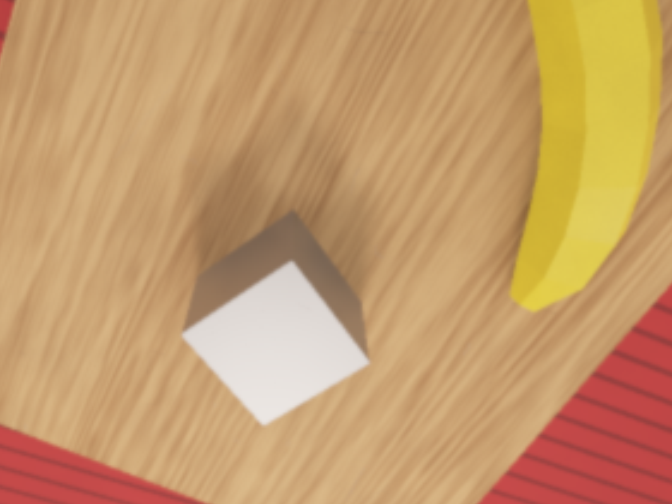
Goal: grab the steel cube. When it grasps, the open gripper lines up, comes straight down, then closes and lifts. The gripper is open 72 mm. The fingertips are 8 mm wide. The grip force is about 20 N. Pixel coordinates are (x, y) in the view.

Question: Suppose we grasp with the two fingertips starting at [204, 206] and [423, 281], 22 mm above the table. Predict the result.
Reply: It slips out as the fingers close.
